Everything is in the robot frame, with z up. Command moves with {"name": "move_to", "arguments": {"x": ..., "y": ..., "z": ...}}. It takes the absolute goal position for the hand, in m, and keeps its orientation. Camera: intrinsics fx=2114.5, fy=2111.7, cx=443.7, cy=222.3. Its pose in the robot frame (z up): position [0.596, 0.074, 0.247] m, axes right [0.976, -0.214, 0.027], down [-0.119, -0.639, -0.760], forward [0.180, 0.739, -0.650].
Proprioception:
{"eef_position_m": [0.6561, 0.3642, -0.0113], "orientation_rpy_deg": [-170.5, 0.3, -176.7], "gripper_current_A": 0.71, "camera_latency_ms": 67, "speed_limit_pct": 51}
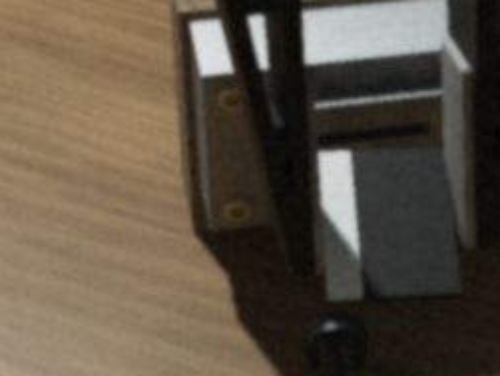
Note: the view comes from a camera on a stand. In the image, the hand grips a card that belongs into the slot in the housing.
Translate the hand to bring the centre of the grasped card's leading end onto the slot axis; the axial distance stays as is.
{"name": "move_to", "arguments": {"x": 0.6560, "y": 0.3642, "z": -0.0167}}

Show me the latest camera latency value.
67 ms
